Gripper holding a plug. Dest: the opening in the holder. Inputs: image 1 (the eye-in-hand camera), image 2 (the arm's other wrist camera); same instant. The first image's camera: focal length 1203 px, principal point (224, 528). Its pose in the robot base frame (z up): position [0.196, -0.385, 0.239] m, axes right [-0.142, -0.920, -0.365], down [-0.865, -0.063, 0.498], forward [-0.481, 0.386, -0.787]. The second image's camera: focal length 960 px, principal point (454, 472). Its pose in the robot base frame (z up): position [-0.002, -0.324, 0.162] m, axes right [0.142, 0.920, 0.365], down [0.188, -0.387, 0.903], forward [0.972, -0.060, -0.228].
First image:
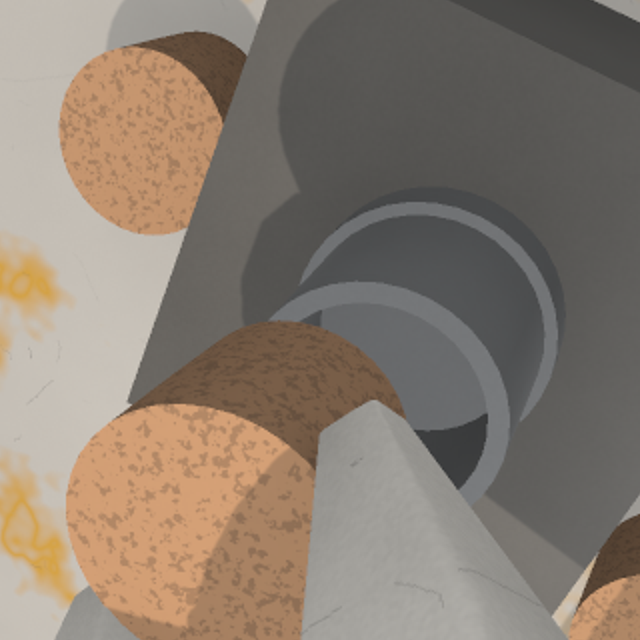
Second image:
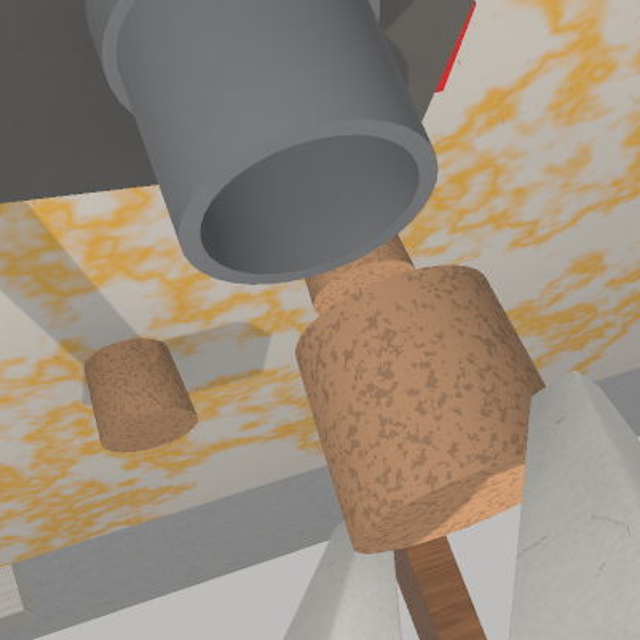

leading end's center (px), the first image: (294, 432)
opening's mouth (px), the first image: (370, 414)
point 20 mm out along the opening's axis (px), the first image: (328, 480)
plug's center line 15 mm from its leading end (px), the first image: (253, 486)
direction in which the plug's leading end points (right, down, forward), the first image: [0.37, -0.49, 0.78]
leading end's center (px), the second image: (393, 323)
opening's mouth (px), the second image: (312, 210)
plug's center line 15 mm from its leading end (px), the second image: (430, 412)
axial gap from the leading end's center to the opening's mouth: 19 mm
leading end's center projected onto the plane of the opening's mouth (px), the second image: (350, 217)
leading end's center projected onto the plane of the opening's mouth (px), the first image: (336, 374)
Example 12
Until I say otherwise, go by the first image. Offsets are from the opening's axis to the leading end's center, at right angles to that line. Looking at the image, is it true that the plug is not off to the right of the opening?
Yes
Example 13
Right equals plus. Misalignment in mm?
-5 mm
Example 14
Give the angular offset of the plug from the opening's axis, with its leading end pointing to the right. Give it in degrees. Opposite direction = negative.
1
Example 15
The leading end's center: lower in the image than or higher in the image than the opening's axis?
higher
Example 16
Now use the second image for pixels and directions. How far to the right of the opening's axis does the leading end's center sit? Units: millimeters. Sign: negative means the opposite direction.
5
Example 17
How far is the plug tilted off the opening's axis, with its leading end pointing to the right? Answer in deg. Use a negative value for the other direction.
-1
